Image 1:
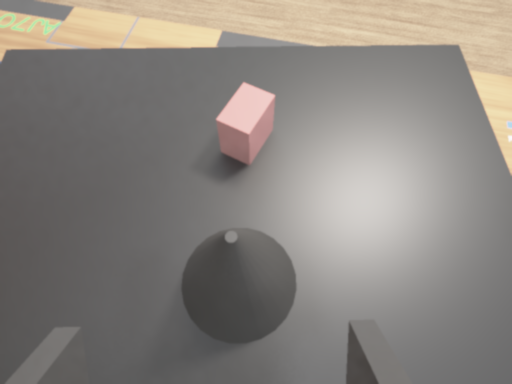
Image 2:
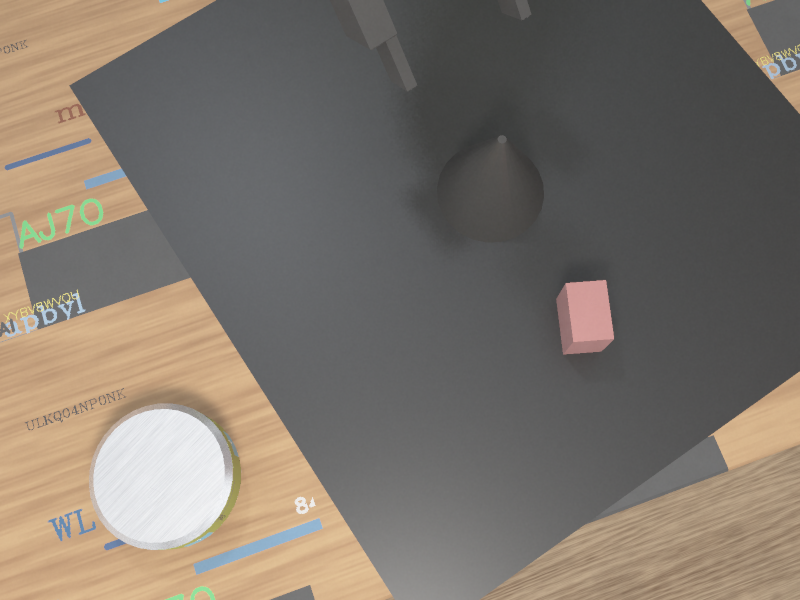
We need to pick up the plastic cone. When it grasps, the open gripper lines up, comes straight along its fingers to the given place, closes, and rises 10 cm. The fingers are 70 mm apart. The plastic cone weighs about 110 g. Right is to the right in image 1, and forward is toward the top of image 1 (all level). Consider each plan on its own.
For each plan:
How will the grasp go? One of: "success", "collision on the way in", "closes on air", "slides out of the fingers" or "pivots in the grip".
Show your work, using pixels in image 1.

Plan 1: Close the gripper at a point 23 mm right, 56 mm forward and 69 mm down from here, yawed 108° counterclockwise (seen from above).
Open fingertips: (257, 186) and (306, 308)
Their height above the table: 47 mm
Way in: clear.
Between the pads: nothing. They close 3 mm short of it.
Answer: closes on air

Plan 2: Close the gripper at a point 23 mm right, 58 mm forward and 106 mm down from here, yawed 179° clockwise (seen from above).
Open fingertips: (218, 261) and (332, 256)
Their height above the table: 11 mm
Way in: a finger hits the plastic cone at (214, 236).
Answer: collision on the way in

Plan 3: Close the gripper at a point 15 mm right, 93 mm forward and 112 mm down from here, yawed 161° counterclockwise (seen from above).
Open fingertips: (214, 196) and (312, 225)
Their height above the table: 4 mm
Way in: a finger hits the plastic block at (230, 119).
Answer: collision on the way in

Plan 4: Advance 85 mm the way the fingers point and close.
Open fingertips: (163, 244) and (301, 241)
Their height above the table: 51 mm
Way in: clear.
The fingers overlap it by 30 mm from their tips.
Width at the pads: 34 mm
Once gripped, the pads press on it about 20° from head-on.
Weight: about 110 g
Center of mass: (237, 272)
The pads can hold that.
Answer: success

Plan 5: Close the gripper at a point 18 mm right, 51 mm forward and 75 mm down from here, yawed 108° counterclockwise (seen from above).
Open fingertips: (248, 198) and (295, 321)
Their height above the table: 41 mm
Way in: clear.
The fingers overlap it by 7 mm from their tips.
They meet a corner or a slope.
That's too steep for friction to hold.
Answer: slides out of the fingers

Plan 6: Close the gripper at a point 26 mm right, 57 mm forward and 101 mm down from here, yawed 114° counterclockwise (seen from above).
Open fingertips: (255, 210) and (309, 313)
Their height above the table: 15 mm
Way in: clear.
The fingers overlap it by 8 mm from their tips.
They meet a corner or a slope.
That's too steep for friction to hold.
Answer: slides out of the fingers
